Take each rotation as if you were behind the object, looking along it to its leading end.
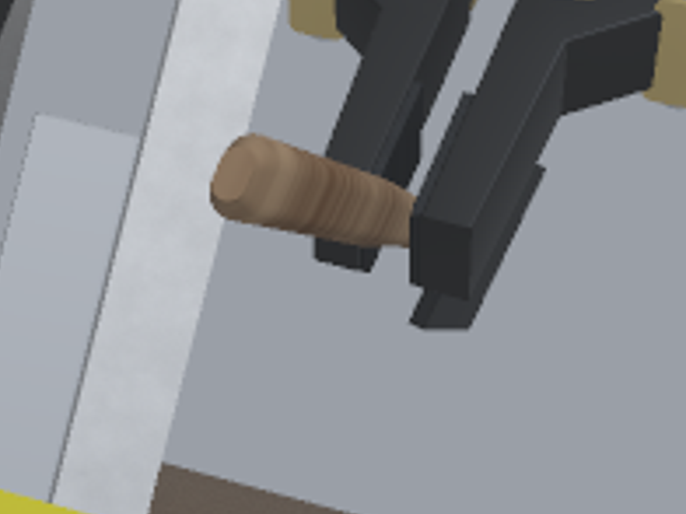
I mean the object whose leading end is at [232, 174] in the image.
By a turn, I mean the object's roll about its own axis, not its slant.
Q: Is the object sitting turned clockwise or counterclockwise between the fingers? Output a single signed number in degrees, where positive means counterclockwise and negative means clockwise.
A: 9
